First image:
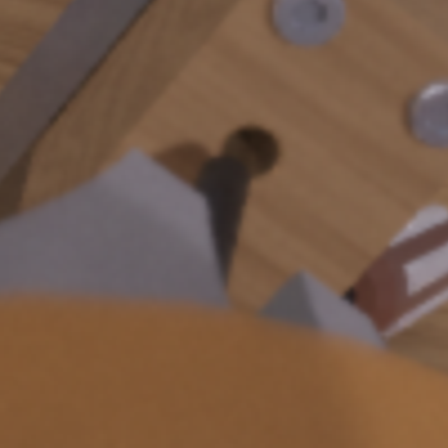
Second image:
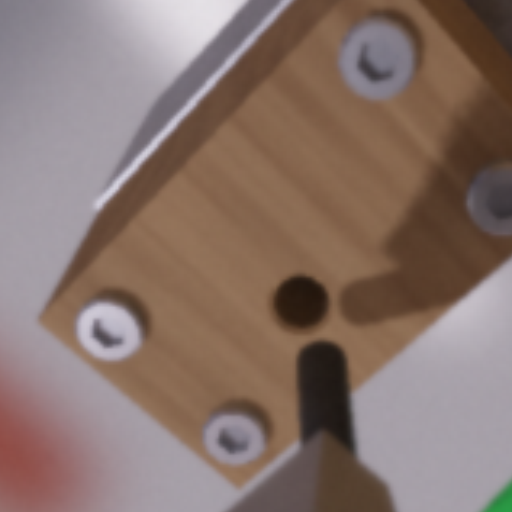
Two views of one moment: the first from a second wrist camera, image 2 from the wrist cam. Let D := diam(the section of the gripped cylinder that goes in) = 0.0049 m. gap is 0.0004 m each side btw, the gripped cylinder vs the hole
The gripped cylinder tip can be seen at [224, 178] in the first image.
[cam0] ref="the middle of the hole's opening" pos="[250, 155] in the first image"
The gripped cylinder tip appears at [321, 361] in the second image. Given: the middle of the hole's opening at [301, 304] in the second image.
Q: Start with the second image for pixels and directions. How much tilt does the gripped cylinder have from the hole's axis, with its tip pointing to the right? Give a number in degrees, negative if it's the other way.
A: -6
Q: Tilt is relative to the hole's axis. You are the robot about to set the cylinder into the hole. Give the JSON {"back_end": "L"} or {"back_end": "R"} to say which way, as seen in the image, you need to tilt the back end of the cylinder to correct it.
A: {"back_end": "L"}
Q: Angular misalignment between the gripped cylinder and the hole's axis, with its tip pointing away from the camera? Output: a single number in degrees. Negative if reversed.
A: -5
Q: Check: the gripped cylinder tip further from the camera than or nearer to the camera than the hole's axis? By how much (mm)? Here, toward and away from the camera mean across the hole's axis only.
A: Further, 2 mm
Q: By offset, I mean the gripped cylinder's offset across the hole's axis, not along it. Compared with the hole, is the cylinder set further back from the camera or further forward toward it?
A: Further back
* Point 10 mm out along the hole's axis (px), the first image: [252, 200]
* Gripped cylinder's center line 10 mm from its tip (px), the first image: [213, 219]
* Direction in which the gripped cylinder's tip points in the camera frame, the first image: [0.04, -0.33, 0.94]
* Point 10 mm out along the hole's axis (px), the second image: [295, 348]
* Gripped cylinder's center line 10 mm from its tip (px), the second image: [326, 422]
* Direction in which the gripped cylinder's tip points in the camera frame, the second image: [-0.06, -0.66, 0.75]
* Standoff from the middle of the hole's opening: 9 mm
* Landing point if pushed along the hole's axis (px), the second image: [325, 322]
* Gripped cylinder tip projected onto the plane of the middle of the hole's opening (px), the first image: [224, 140]
